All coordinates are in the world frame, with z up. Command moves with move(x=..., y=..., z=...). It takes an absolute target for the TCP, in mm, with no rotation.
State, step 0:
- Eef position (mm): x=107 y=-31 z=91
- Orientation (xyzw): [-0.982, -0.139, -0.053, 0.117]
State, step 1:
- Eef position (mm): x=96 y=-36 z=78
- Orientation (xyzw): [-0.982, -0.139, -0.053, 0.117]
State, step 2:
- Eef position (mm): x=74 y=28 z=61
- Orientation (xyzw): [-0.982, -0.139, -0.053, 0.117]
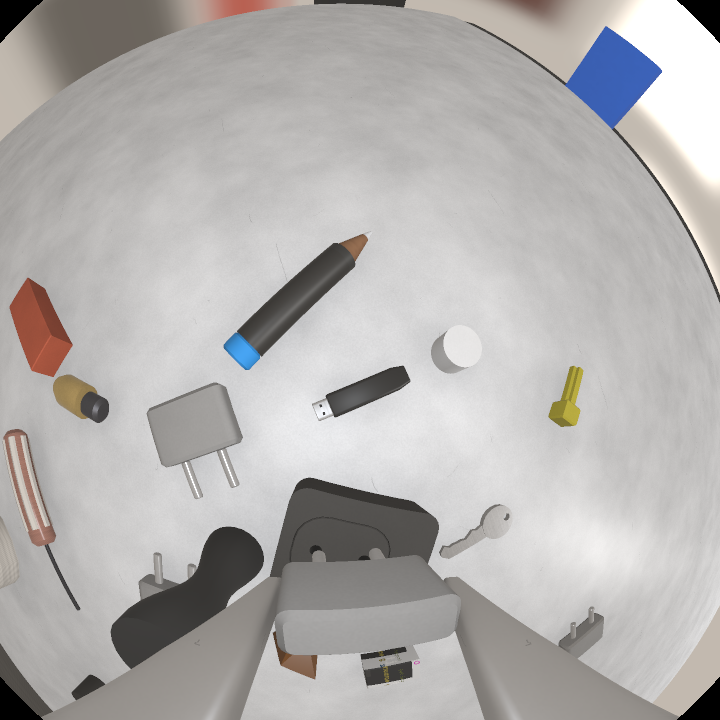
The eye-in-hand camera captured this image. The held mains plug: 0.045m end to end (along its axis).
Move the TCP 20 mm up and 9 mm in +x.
move(x=83, y=28, z=81)
